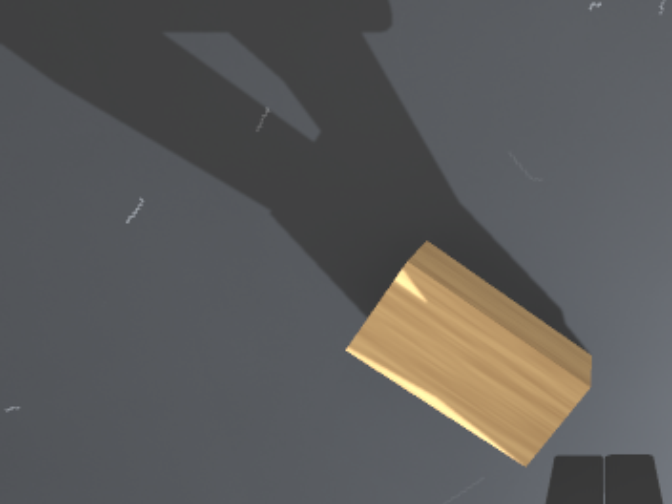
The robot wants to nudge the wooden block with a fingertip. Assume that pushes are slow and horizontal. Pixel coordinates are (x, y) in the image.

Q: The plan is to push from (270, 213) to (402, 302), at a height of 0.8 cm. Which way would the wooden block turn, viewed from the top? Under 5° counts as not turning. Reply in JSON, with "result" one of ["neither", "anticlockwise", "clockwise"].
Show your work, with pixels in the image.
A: In the image, it goes mostly right.
The center of mass is at (476, 353).
The push's line passes through the center of mass.
Pushing right, through the center of mass, slides it with almost no turn.
Answer: {"result": "neither"}
